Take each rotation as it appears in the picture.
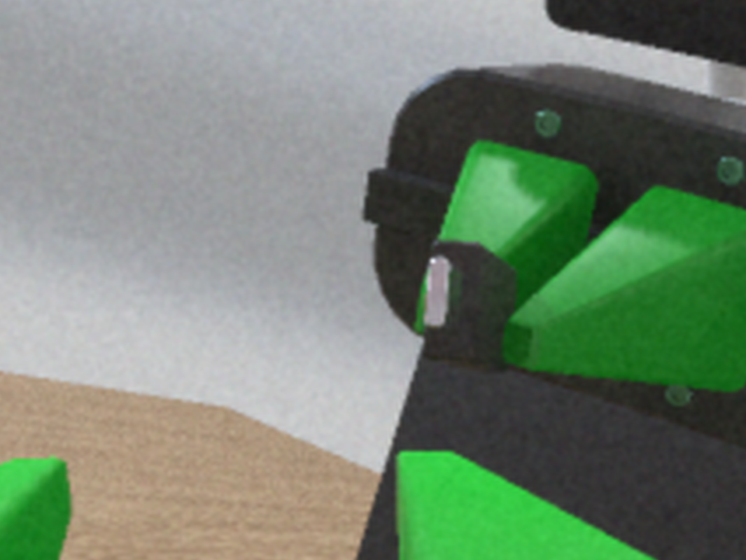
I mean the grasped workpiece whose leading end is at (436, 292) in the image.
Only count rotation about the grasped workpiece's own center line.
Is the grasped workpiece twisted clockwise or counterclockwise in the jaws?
counterclockwise
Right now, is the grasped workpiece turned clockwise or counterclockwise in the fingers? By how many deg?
counterclockwise, 13°
